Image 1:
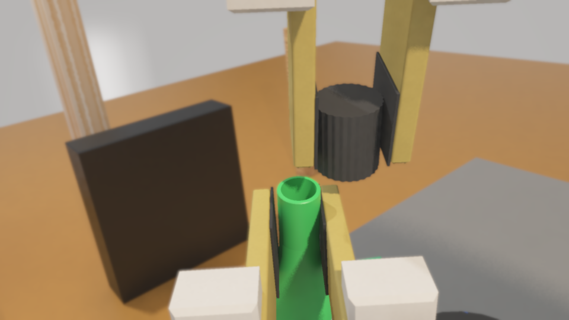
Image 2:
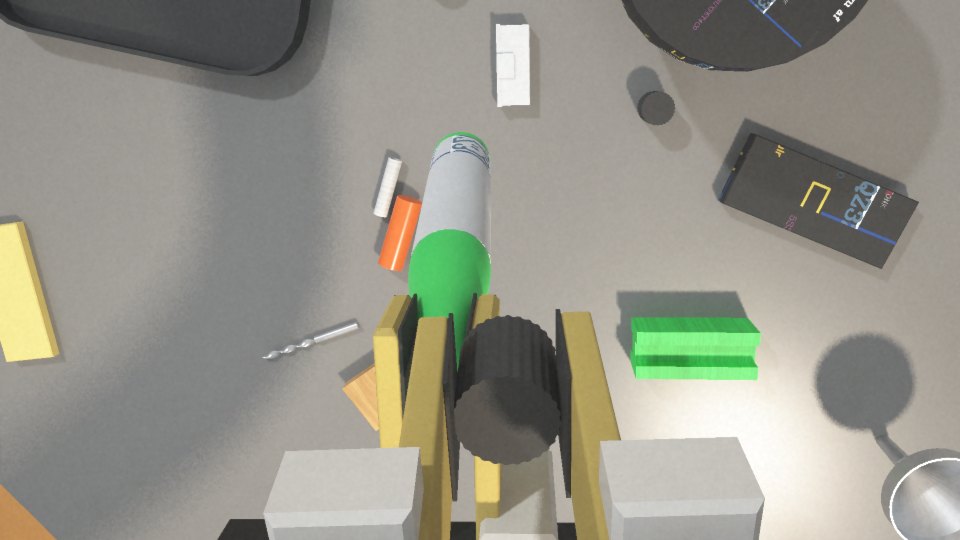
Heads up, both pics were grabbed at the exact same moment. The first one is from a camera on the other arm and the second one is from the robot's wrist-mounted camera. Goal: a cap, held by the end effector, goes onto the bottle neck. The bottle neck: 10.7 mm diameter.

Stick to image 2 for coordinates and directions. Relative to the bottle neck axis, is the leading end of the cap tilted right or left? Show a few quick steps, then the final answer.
Leading end at (507, 357)
10 mm back along its center line: (507, 390)
If it were straight, that would be at (509, 390)
The difference has a component of 2.1 px left
At about 6.28 px/mm, that's 2.1 / 6.28 = 0.3 mm
Its back end leans asin(0.3 / 10) = 2° that way, so its leading end points right
Answer: Right

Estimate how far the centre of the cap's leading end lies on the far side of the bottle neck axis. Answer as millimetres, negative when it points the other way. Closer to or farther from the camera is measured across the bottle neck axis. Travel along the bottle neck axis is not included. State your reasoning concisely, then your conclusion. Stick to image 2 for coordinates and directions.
Image 2: leading end at (507, 357), bottle neck at (437, 392)
Image 1: leading end at (346, 162), bottle neck at (298, 188)
Let g be the gap along the axis, d the offset away from image 2's camera, and s the offset to the right in image 2
s ≈ 12.0 mm
In image 2 it looks -7.0 mm out along the axis: 0.57 g + 0.82 d - 0.06 s = -7.0
In image 1 it looks 6.7 mm out along the axis: 0.77 g - 0.64 d - 0.01 s = 6.7
Solving: g = 1.6 mm, d = -8.8 mm
Answer: -8.8

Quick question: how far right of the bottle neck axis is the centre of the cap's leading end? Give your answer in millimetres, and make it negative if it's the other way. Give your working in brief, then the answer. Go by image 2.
Leading end at (507, 357), bottle neck at (437, 392)
Gap along the axis ≈ 1.6 mm
Pushed straight on, it lands at (507, 352)
Its miss has a component of 68.4 px right
Scale that way ≈ 5.71 px/mm
Offset = 68.4 / 5.71 = 12.0 mm
Answer: 12.0
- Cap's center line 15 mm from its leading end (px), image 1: (347, 110)
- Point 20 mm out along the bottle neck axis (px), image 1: (297, 117)
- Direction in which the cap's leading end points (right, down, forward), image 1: [0.06, 0.81, 0.59]
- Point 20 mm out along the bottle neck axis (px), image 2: (430, 467)
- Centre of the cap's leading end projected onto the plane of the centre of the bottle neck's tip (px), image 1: (345, 167)
